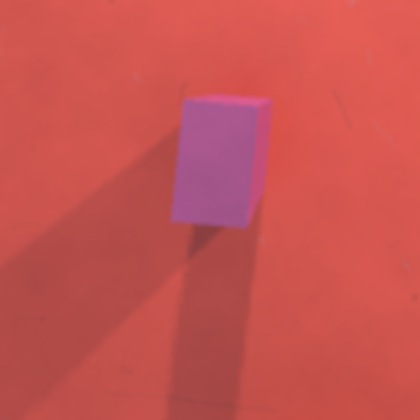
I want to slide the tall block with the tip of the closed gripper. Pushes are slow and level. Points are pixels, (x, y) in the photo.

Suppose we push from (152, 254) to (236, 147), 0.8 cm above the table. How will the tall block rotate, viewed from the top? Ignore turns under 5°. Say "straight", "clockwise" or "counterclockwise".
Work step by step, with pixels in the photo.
In the photo, it goes mostly up.
The center of mass is at (230, 150). Projected to the push's height, it's at (239, 142).
The push's line passes through the center of mass.
Pushing up, through the center of mass, slides it with almost no turn.
Answer: straight
